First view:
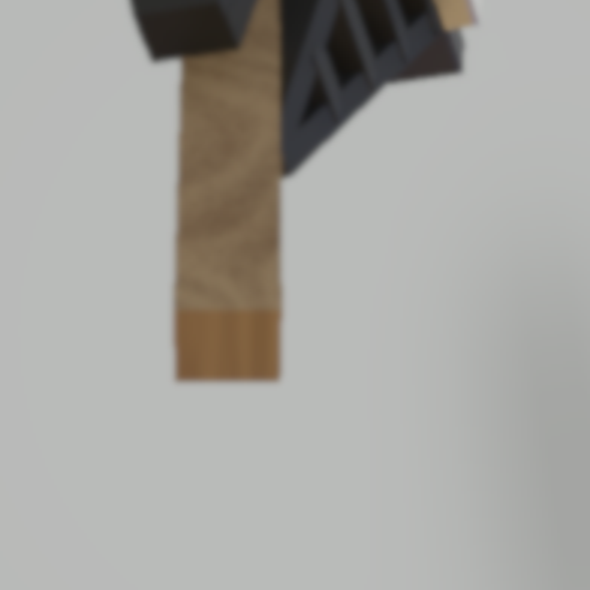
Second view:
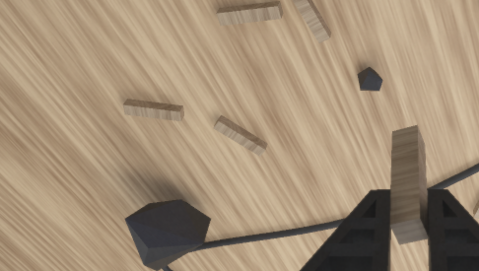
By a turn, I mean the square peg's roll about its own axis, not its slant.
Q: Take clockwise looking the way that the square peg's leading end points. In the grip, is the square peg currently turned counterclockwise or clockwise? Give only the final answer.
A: counterclockwise

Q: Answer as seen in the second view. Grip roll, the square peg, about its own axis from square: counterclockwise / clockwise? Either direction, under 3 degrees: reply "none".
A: counterclockwise
